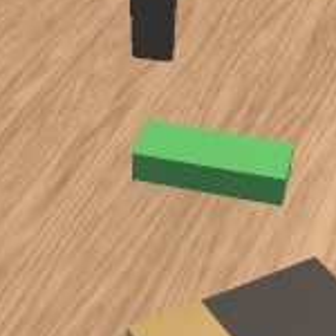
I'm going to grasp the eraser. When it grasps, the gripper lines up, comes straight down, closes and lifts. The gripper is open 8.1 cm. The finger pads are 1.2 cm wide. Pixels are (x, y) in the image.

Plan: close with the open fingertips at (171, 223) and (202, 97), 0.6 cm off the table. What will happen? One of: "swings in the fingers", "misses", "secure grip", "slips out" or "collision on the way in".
secure grip
